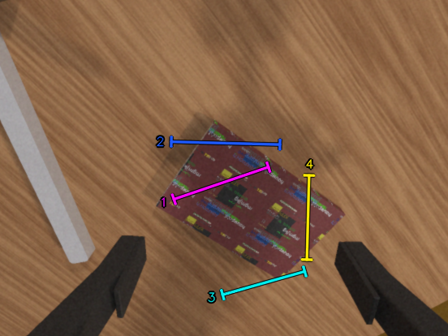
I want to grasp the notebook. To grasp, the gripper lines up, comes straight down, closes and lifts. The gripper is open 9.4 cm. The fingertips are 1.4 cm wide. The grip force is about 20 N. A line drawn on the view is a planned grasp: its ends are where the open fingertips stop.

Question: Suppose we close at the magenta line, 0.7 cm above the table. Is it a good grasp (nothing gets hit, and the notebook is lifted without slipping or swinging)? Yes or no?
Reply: No
